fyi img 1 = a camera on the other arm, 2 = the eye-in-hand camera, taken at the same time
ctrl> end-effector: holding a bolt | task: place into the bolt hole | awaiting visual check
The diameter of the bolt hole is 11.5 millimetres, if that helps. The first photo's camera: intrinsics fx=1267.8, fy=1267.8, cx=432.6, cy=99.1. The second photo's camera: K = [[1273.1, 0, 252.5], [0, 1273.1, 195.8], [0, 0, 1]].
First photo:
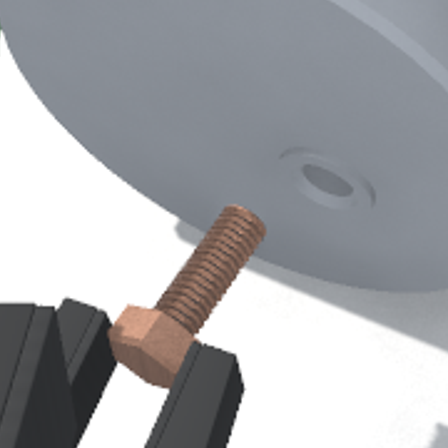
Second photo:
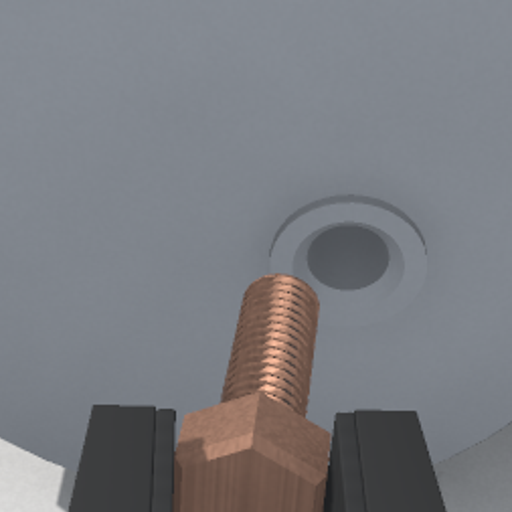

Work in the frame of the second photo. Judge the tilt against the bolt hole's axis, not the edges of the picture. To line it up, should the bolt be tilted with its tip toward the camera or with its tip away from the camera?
Tilt it 4° with its tip toward the camera.

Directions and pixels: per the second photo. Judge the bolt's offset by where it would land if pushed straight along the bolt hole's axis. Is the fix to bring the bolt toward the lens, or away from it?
Away from the lens, 7 mm.

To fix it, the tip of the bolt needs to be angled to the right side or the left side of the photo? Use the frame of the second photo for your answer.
It needs to be angled to the left side.

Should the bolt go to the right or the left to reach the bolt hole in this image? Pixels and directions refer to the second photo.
The right
